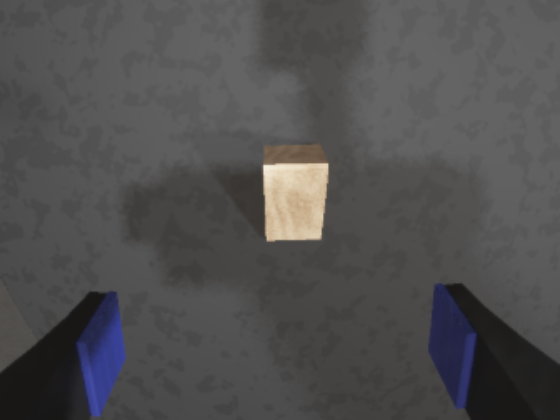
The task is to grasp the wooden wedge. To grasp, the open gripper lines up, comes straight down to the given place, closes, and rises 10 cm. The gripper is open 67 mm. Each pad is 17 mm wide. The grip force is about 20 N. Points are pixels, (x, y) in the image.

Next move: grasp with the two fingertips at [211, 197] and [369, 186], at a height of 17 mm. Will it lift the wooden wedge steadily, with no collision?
Yes
